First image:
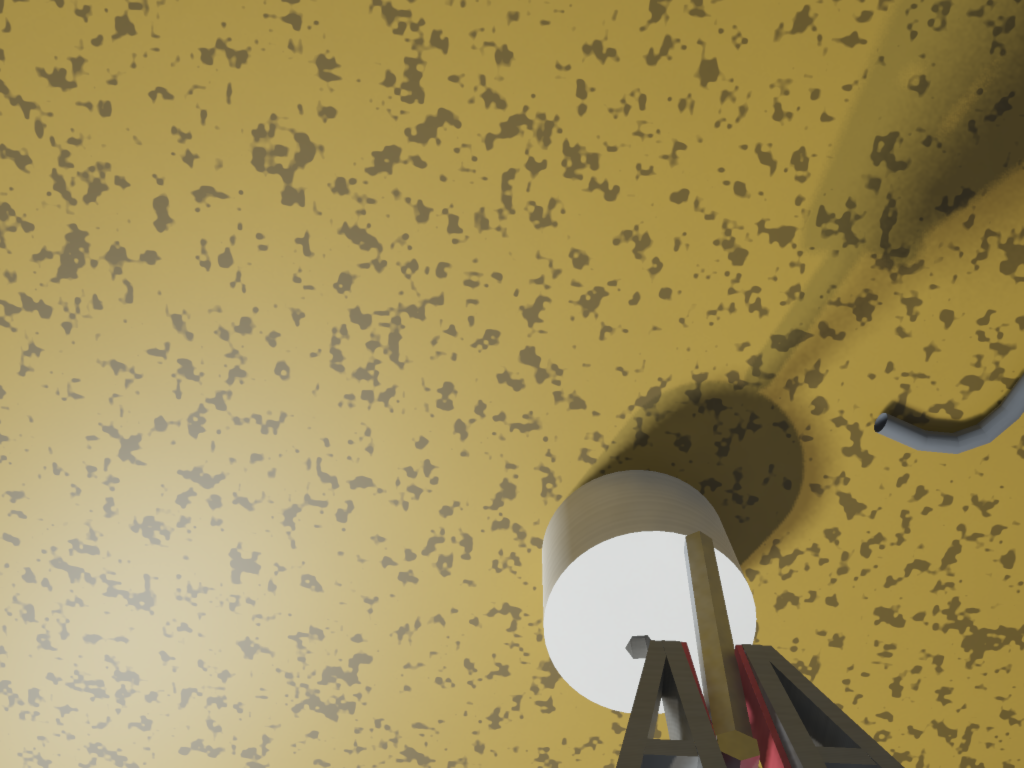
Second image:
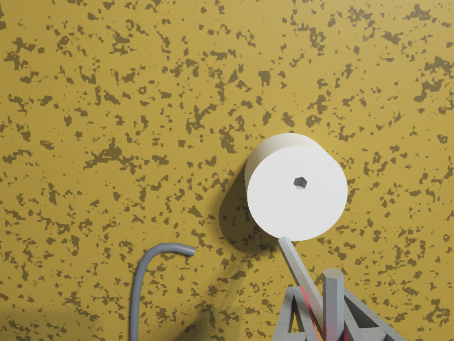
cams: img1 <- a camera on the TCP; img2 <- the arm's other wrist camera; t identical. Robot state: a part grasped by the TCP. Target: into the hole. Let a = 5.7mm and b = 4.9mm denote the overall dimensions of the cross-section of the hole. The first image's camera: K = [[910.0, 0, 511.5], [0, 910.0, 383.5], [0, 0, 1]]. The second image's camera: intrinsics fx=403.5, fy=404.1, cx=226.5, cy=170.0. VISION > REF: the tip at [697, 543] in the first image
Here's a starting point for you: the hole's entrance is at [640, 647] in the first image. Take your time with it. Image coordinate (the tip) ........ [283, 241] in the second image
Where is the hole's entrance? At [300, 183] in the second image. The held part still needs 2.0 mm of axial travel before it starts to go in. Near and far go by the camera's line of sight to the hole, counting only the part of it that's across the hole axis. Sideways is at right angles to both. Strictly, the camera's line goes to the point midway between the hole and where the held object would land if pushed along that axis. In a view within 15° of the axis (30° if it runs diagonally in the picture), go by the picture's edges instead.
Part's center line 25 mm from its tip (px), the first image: [710, 621]
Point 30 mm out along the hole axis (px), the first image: [663, 763]
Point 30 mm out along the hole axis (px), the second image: [317, 212]
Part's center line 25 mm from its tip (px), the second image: [301, 276]
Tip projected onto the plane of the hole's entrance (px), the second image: [282, 239]
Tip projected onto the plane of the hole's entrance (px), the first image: [695, 538]

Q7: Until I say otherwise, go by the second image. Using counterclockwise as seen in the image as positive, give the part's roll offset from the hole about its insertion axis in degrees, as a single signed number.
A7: 22

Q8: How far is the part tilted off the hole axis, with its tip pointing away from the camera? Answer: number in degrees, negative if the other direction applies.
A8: -3

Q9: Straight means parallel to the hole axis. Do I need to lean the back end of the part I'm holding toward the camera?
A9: Yes.

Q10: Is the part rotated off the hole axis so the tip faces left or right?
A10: Left

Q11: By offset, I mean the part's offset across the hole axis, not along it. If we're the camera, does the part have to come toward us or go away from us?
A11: toward us

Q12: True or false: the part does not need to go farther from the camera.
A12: True

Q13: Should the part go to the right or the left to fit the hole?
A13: It should go to the right.

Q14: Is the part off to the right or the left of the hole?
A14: It's off to the left.
